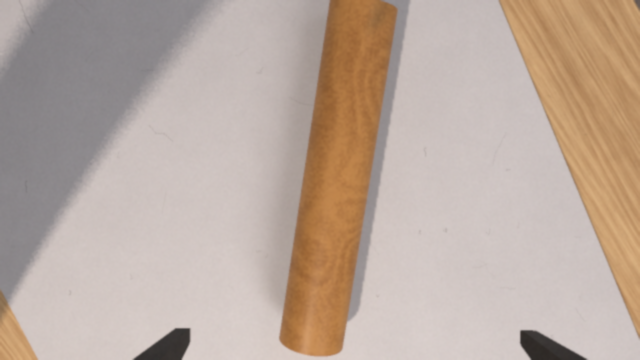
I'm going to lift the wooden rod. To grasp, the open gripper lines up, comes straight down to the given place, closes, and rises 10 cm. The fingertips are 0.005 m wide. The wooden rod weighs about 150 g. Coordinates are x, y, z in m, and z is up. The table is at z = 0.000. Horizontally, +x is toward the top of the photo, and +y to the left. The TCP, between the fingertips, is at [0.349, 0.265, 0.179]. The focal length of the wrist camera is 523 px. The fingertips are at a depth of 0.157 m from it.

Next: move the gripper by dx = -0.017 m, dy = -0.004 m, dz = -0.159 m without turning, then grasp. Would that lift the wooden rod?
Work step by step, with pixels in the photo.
Open fingertips: [264, 259] and [427, 259]
Their height above the table: 0.020 m
Way in: clear.
The fingers overlap it by 0.020 m from their tips.
Width at the pads: 0.039 m
Once gripped, the pads press on it about 5° from head-on.
Weight: about 150 g
Center of mass: [336, 179], 0.050 m horizontally from the middle of where it's gripped
The pads can hold that.
Answer: Yes

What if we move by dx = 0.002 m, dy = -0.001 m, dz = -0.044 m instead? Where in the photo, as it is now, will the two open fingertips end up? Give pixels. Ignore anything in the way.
[220, 284] and [478, 286]

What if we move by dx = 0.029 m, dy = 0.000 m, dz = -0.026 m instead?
[207, 222] and [494, 223]

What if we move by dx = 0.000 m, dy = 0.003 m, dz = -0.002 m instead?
[182, 331] and [507, 334]
